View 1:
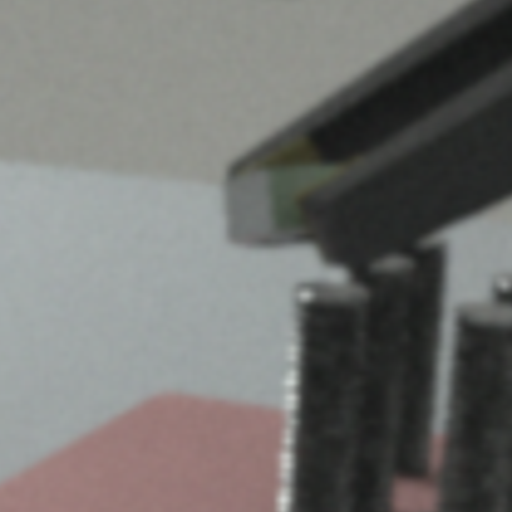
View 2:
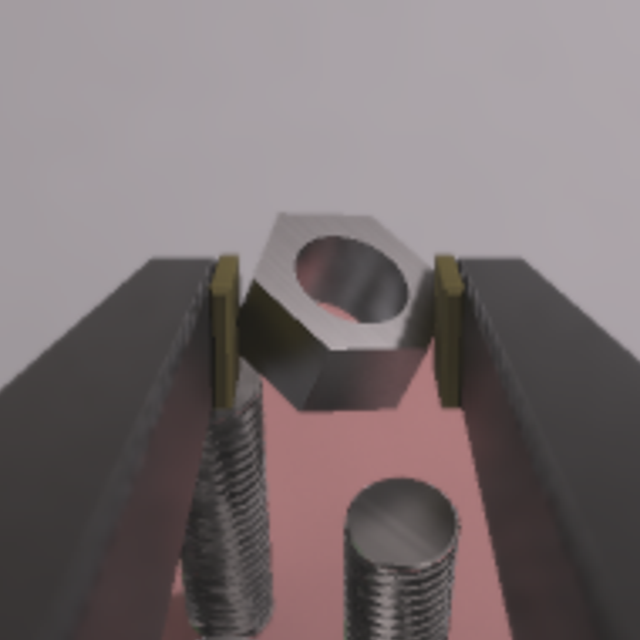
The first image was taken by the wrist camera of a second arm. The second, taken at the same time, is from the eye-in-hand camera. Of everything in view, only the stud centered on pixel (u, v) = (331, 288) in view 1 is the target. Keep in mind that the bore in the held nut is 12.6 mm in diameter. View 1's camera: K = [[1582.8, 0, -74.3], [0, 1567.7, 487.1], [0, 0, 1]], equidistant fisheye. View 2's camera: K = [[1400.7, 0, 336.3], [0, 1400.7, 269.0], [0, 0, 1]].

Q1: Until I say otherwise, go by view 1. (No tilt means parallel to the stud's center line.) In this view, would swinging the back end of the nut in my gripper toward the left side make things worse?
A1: Yes

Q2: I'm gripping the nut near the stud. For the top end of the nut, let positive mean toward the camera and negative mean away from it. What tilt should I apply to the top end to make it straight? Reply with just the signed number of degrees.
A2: 16.5

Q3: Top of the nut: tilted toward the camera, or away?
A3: Away

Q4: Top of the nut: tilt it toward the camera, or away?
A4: Toward

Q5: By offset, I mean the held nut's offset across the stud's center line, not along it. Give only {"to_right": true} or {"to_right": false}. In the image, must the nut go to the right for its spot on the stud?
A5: {"to_right": true}

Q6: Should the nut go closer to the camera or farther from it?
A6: Closer
